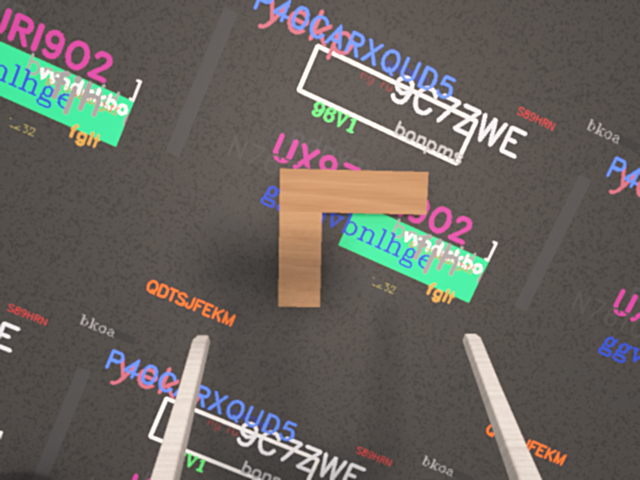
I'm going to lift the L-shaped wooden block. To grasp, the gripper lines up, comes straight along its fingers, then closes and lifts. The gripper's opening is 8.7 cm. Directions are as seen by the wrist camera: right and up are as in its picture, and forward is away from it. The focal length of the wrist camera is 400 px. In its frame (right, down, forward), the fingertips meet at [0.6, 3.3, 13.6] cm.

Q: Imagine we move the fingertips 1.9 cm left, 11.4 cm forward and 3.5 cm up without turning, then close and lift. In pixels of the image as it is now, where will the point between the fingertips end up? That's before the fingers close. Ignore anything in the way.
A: [298, 237]

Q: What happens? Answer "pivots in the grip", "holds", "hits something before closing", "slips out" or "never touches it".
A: holds
